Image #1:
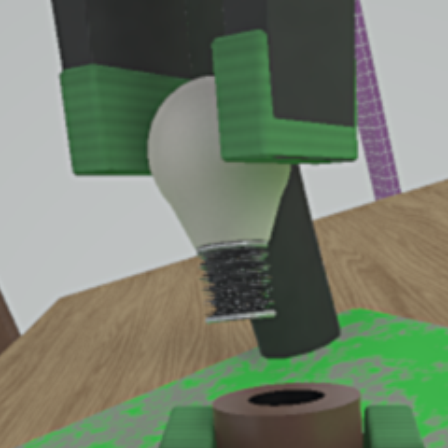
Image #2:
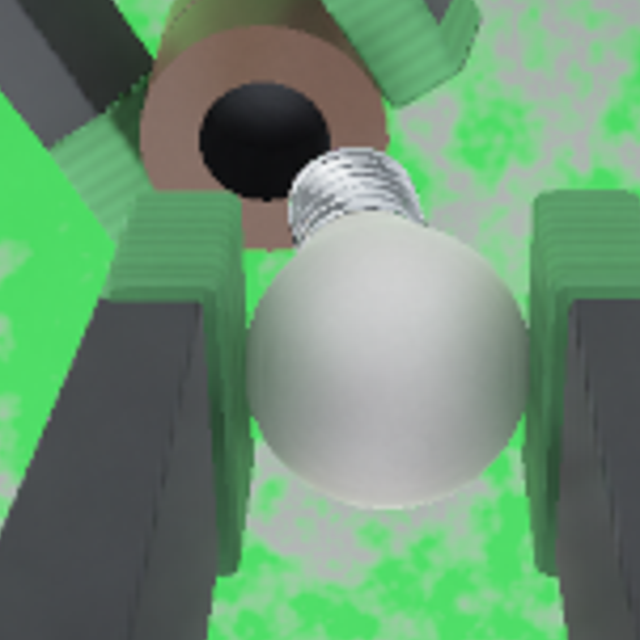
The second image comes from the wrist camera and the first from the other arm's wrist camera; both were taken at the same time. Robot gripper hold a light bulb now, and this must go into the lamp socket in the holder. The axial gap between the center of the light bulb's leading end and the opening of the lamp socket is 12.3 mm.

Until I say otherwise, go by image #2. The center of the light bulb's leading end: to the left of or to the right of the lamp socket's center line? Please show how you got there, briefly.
Leading end at [351, 201], lamp socket at [264, 142]
Gap along the axis ≈ 12.3 mm
Pushed straight in, it lands at [350, 144]
Its miss has a component of 85.4 px right
Scale that way ≈ 10.35 px/mm
Offset = 85.4 / 10.35 = 8.3 mm
=> Right

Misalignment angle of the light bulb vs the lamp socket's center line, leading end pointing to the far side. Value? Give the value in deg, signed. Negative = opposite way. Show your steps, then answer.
Leading end at [351, 201]
30 mm back along its center line: [394, 397]
If it were straight, that would be at [357, 378]
The difference has a component of 19.4 px to the far side
At about 11.12 px/mm, that's 19.4 / 11.12 = 1.7 mm
Its rear end leans asin(1.7 / 30) = 3° that way, so its leading end points to the near side
=> -3

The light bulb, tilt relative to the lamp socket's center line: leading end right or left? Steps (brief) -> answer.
Leading end at [351, 201]
30 mm back along its center line: [394, 397]
If it were straight, that would be at [357, 378]
The difference has a component of 38.9 px right
At about 13.28 px/mm, that's 38.9 / 13.28 = 2.9 mm
Its rear end leans asin(2.9 / 30) = 6° that way, so its leading end points left
=> Left
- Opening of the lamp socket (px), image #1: [286, 397]
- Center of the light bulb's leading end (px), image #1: [240, 320]
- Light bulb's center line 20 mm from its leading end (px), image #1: [225, 193]
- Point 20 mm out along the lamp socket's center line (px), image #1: [277, 270]
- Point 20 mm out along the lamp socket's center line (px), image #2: [257, 238]
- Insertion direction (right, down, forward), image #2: [-0.05, -0.49, 0.87]
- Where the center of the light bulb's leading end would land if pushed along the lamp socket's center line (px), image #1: [247, 393]

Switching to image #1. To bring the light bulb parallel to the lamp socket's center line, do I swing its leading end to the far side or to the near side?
Far side

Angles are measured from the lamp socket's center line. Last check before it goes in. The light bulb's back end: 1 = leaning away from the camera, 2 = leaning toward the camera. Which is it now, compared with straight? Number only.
1
